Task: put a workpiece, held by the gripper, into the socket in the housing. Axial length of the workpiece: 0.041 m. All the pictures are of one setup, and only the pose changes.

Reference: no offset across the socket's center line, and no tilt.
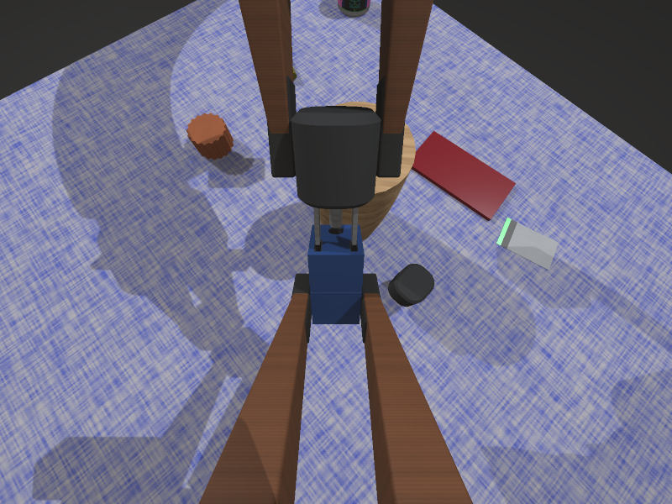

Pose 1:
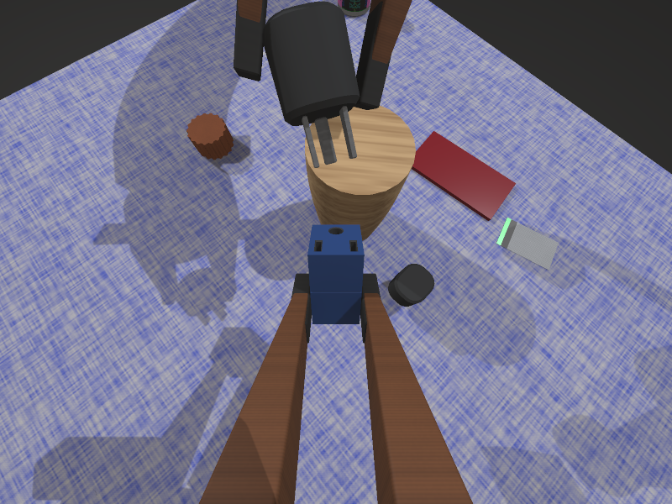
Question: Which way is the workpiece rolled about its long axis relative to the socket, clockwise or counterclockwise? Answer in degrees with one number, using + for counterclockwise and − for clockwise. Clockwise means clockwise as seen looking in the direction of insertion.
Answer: 10

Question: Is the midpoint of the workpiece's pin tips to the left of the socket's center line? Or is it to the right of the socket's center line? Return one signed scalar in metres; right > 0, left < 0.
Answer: -0.0009

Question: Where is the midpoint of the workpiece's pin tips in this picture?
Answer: [333, 163]

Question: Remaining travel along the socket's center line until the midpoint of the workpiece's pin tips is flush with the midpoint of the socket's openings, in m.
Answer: 0.0250 m

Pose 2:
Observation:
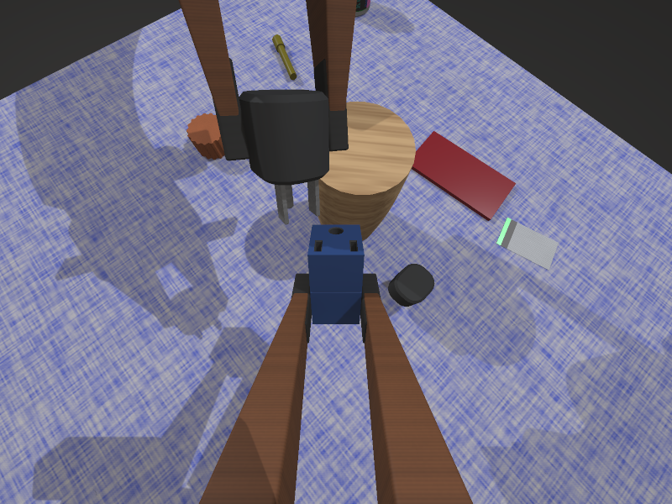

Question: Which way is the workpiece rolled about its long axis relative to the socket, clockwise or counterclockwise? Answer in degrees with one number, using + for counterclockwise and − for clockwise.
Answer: 32

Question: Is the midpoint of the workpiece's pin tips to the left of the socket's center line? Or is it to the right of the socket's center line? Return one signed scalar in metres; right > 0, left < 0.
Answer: -0.0156

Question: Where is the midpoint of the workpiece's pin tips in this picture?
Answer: [293, 212]

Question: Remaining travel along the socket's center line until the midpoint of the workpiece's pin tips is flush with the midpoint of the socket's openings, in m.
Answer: 0.0062 m

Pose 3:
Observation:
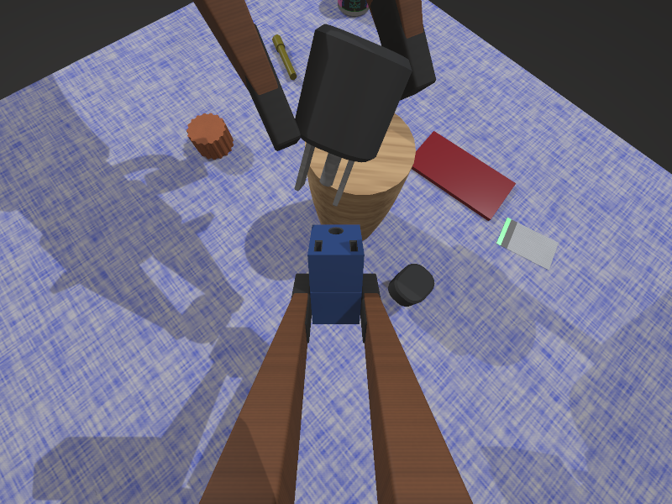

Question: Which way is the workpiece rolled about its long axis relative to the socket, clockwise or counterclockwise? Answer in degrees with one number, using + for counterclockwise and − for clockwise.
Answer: -11

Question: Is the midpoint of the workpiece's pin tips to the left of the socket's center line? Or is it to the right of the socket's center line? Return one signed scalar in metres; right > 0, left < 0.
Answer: -0.0048

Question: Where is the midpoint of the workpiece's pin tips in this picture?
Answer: [321, 189]

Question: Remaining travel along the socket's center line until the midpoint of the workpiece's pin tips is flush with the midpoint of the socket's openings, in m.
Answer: 0.0192 m

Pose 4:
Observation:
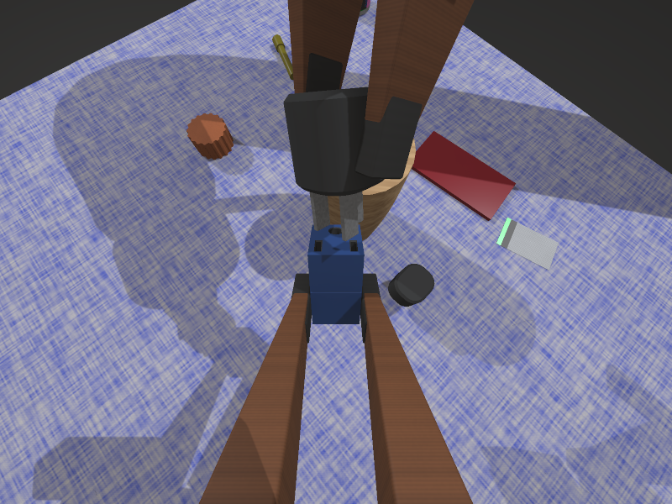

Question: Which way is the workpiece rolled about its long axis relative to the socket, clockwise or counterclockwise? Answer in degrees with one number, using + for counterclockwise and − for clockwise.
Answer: -42

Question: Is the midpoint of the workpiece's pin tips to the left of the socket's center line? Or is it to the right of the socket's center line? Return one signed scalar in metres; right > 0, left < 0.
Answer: 0.0036

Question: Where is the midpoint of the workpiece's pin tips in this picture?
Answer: [346, 226]

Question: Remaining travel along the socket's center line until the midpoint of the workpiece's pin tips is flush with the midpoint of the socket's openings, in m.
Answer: 0.0076 m

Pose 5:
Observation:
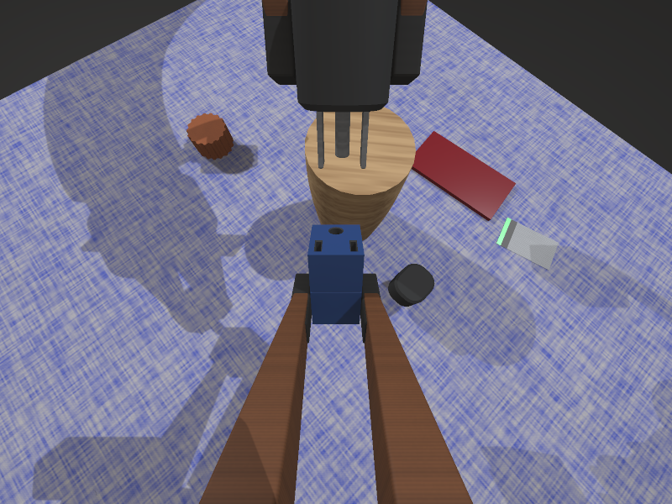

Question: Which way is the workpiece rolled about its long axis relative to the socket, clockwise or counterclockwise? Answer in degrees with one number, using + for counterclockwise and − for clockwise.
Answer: -1

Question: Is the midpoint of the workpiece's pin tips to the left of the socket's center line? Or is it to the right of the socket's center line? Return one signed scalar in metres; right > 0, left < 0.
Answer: 0.0020

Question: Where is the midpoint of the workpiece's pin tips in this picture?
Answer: [342, 161]

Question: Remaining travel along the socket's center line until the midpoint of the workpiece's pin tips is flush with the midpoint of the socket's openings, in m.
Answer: 0.0279 m

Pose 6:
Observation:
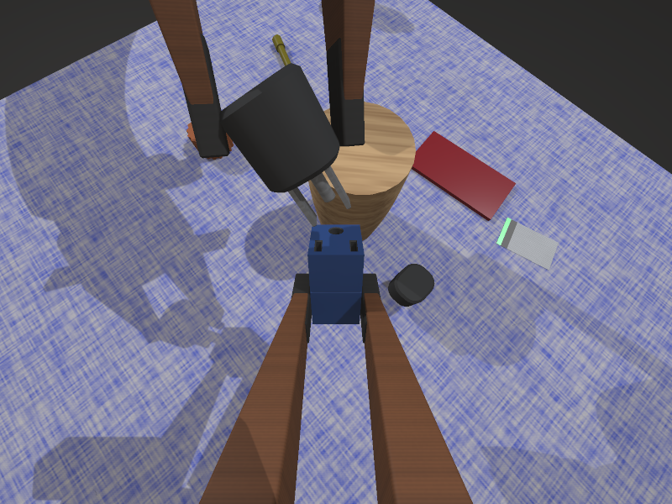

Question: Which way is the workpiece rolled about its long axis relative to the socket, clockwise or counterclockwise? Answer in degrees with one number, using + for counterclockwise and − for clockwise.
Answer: 3

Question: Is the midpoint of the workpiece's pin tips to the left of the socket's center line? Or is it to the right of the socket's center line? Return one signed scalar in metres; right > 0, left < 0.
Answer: -0.0017

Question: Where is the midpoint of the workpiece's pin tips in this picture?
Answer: [331, 206]

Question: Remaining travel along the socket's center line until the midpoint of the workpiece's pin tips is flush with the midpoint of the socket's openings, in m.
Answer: 0.0130 m

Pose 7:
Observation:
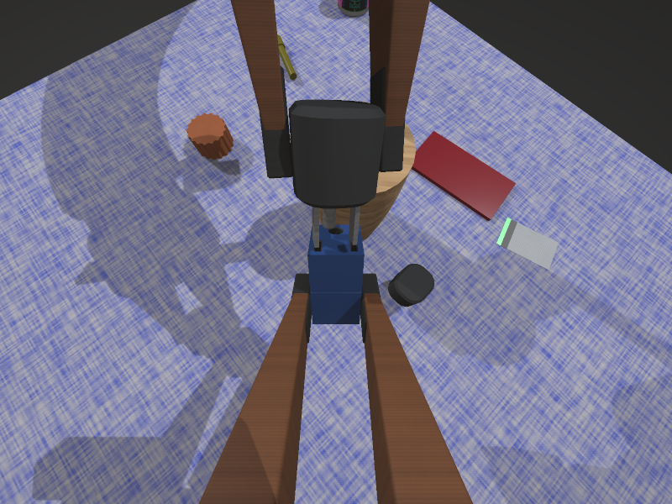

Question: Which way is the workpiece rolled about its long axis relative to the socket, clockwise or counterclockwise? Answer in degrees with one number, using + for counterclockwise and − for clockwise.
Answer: 10

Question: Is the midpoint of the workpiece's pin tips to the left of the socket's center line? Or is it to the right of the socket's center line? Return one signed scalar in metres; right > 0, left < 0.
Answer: -0.0015

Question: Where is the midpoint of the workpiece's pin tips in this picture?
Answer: [331, 234]

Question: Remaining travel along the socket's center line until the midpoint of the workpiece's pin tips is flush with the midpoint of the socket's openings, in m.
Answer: 0.0041 m
